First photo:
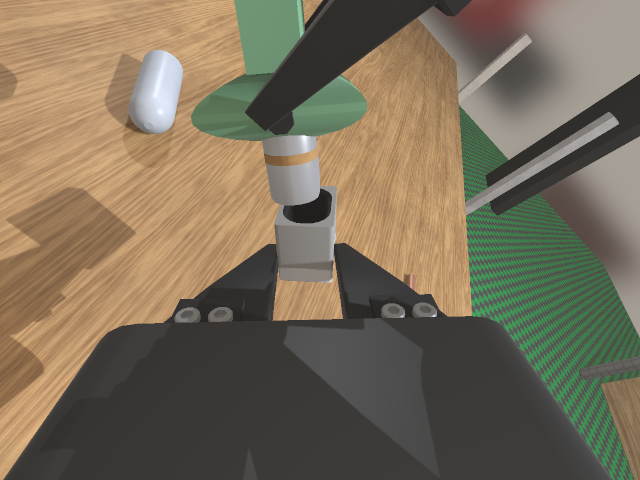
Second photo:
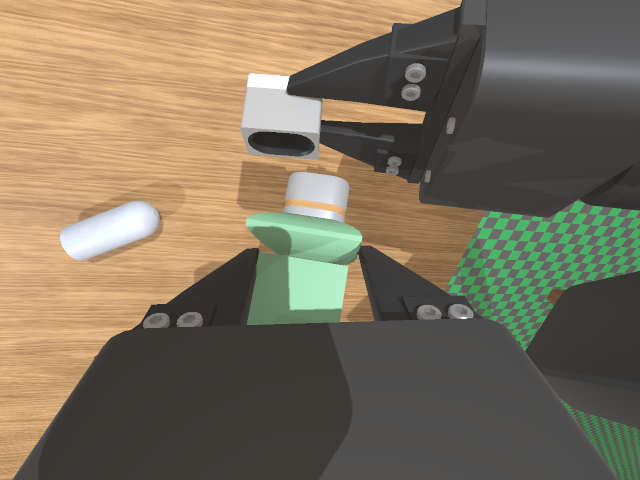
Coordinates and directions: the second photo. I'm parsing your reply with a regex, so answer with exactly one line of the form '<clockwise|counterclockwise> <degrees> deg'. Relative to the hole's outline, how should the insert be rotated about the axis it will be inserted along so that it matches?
clockwise 5 deg
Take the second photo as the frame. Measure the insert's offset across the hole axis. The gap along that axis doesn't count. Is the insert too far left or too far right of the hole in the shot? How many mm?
Right, 16 mm
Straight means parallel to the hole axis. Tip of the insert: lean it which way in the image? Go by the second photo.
Left
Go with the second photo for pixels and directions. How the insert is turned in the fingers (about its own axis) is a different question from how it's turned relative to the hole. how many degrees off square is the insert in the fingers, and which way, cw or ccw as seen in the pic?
5° ccw
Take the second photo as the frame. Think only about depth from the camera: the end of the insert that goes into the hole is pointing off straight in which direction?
Toward the camera
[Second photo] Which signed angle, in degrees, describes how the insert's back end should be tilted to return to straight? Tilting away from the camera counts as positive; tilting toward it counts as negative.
-5°
